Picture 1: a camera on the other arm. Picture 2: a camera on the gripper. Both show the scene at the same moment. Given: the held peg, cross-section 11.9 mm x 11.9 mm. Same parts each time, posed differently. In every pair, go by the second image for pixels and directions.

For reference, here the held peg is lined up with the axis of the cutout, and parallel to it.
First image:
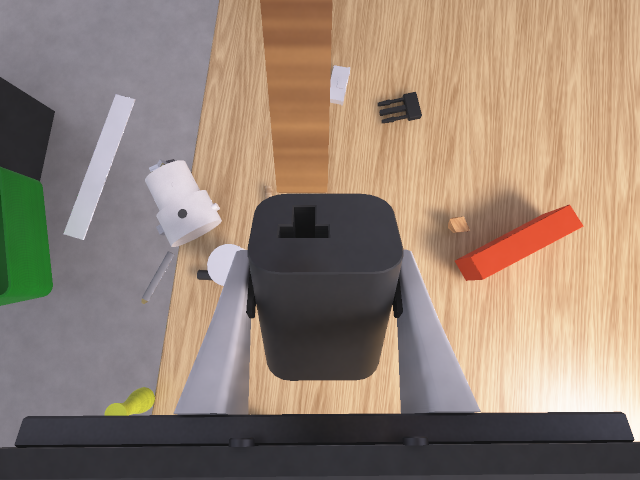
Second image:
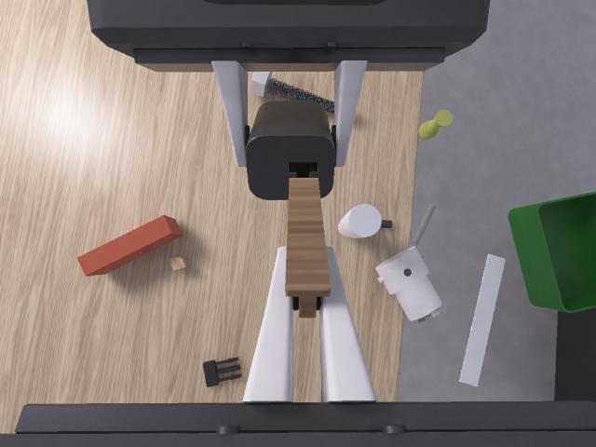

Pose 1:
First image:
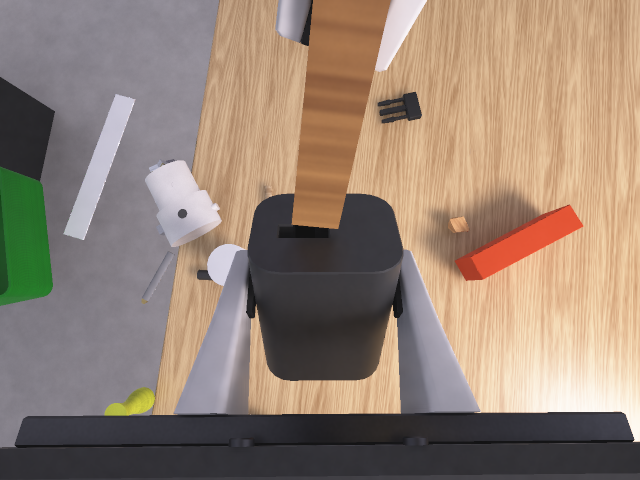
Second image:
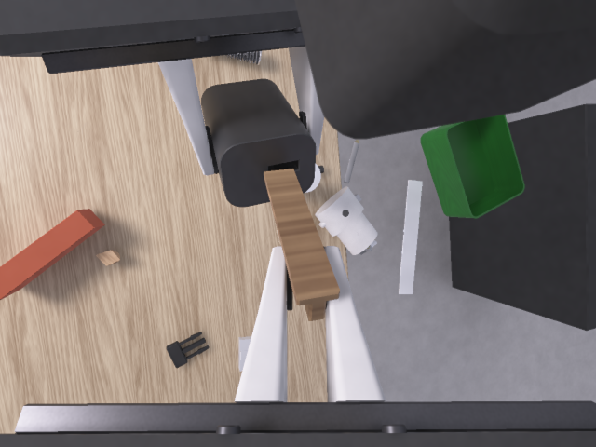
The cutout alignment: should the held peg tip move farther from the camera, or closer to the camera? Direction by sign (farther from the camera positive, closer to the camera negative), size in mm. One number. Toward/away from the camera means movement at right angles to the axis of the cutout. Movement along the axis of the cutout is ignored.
1.1
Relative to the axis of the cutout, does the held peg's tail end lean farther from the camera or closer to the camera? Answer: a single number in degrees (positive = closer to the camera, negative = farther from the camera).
7
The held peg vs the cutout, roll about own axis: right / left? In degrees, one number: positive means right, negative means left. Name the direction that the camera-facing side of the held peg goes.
1
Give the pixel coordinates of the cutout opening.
(284, 176)
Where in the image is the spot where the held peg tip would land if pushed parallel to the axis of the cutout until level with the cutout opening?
(277, 177)
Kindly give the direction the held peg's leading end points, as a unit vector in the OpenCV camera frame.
[-0.21, -0.64, 0.74]
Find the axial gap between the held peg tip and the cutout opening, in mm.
2.8

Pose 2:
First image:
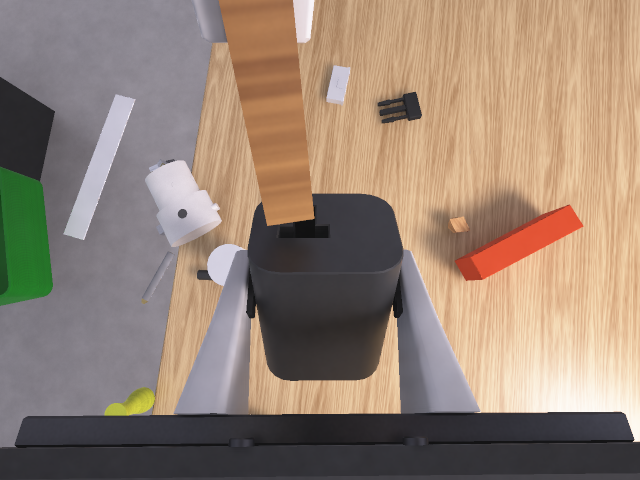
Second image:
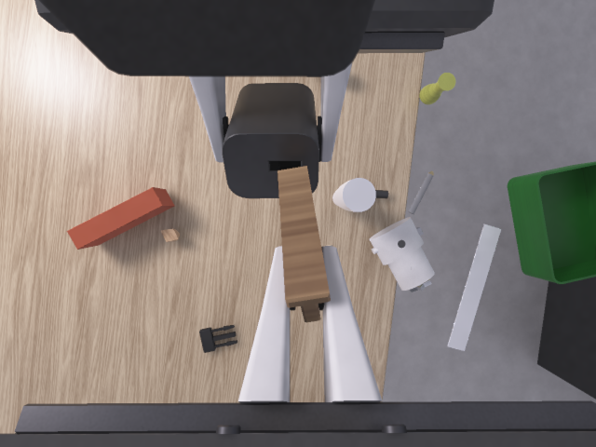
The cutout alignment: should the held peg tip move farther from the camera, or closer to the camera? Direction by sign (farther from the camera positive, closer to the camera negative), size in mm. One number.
0.8
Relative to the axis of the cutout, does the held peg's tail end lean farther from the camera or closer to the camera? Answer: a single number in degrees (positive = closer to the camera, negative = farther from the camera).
0
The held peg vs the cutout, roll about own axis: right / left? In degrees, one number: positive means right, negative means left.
-8
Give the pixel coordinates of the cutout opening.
(285, 175)
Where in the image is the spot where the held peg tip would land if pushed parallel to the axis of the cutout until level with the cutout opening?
(294, 173)
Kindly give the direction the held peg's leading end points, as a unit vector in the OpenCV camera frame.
[-0.08, -0.66, 0.75]
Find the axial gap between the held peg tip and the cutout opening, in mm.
4.2
